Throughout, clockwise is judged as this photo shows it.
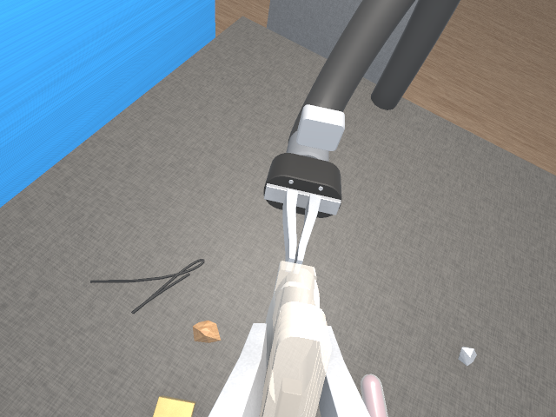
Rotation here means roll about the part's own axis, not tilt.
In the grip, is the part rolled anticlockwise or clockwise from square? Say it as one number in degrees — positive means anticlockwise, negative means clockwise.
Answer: -10

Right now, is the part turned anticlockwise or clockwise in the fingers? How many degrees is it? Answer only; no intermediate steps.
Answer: clockwise, 10°
